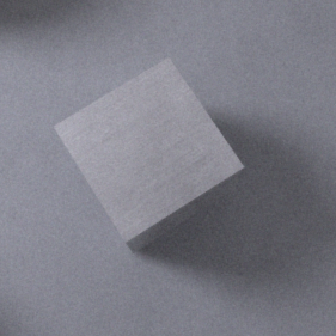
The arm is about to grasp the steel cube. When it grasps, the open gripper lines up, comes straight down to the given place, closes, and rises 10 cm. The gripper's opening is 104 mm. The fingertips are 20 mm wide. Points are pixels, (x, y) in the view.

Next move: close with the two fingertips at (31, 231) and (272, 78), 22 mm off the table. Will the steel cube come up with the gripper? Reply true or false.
true
